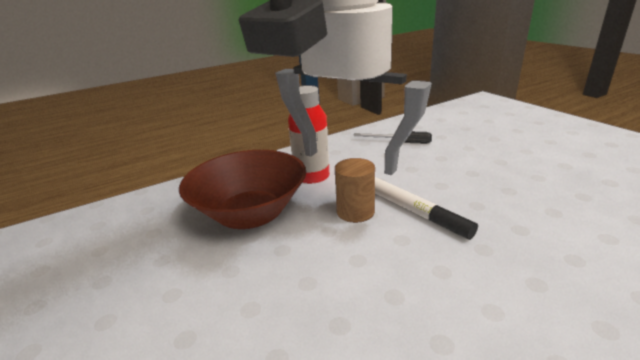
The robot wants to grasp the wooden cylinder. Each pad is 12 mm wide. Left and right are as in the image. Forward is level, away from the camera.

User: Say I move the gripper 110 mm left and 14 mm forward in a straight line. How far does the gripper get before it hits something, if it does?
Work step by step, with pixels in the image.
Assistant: Path of the gripper's tip: [348, 162] to [232, 162]
Height above the table: 57 mm to 57 mm
Nothing is in the way.
Answer: All the way
